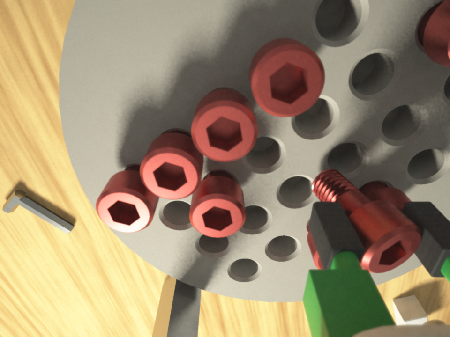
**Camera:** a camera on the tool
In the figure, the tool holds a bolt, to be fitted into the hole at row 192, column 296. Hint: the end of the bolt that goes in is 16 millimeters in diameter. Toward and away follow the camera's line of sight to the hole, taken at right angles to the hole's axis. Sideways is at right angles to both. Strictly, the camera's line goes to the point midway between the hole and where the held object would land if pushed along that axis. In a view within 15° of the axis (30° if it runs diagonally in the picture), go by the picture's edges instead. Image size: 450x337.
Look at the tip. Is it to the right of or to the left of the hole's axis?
right
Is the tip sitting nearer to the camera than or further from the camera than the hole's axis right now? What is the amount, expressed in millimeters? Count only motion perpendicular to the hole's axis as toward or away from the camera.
3 mm nearer
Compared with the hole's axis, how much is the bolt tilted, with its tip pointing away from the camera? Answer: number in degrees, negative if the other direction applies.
-11
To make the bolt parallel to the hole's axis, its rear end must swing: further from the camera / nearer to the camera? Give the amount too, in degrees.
11 degrees nearer
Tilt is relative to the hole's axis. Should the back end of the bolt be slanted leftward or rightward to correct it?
It should be slanted leftward.
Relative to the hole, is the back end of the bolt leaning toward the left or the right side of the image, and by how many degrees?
Toward the right side, 14 degrees
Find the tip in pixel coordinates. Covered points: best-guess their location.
(325, 181)
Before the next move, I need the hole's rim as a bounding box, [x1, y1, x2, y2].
[280, 178, 314, 205]
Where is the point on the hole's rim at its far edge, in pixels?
(302, 204)
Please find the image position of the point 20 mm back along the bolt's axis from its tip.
(351, 208)
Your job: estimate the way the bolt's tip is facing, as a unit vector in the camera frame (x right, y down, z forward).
[-0.29, -0.54, 0.79]
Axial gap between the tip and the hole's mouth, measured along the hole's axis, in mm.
4 mm
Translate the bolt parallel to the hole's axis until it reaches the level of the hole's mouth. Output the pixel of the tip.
(323, 177)
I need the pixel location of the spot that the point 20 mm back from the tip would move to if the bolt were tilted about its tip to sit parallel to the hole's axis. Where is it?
(338, 207)
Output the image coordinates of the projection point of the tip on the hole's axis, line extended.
(298, 196)
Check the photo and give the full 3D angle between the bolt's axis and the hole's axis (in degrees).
17
